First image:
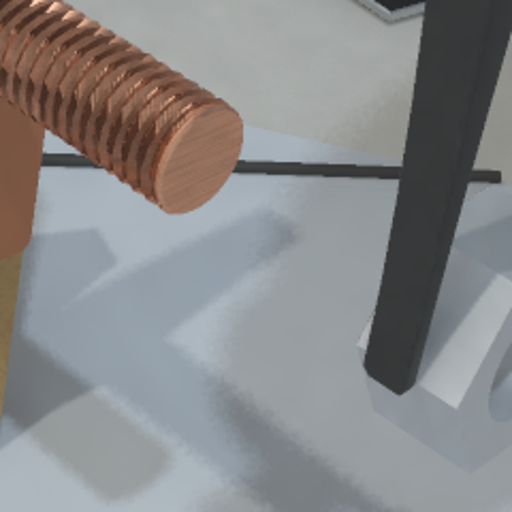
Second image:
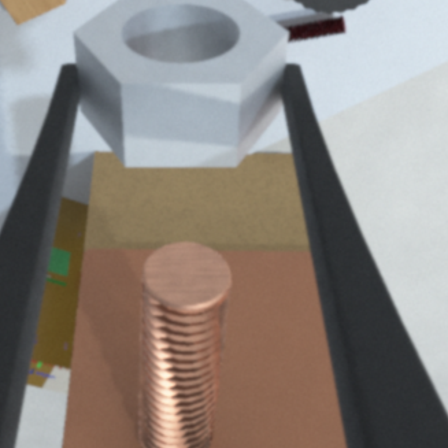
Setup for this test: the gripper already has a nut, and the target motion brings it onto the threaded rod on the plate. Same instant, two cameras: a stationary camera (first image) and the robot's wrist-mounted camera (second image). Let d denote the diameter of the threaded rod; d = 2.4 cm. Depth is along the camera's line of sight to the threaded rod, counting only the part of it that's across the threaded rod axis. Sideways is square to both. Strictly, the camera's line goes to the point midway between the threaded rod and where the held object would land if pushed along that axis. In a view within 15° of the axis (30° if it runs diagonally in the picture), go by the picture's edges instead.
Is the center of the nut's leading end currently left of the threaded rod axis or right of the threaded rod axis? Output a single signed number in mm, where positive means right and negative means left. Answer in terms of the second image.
-3.8
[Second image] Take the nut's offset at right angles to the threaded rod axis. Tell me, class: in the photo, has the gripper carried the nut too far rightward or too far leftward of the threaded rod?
It has carried it too far leftward.
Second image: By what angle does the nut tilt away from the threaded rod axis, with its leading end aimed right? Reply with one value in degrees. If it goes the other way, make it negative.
2.5
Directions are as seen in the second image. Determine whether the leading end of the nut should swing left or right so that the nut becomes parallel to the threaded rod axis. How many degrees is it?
2.5° left
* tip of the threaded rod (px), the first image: (203, 161)
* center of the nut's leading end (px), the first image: (432, 296)
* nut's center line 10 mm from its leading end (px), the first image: (480, 326)
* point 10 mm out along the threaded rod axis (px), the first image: (242, 187)
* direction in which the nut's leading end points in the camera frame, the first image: [-0.68, -0.39, 0.62]
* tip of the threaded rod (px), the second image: (186, 272)
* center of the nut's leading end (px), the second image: (180, 112)
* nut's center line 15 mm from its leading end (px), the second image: (180, 54)
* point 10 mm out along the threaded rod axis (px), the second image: (188, 245)
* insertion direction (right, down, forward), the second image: [-0.04, 0.82, 0.57]
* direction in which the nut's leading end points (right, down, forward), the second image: [0.00, 0.82, 0.57]
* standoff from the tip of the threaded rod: 51.1 mm
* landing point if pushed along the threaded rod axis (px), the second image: (172, 271)
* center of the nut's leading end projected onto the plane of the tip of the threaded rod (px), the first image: (216, 156)
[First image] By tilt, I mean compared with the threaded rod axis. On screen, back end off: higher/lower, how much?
Higher, 1.5°
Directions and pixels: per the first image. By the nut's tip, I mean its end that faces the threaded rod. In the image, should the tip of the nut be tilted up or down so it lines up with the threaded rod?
up
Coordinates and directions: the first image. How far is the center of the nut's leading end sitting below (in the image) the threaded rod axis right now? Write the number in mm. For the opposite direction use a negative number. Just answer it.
-2.3
